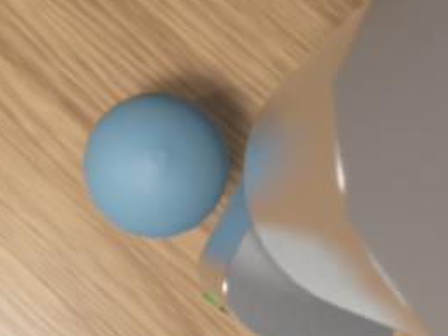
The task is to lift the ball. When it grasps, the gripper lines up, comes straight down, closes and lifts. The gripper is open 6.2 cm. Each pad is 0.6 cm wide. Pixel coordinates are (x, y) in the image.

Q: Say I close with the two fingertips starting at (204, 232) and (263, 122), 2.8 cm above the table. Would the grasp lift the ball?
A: No
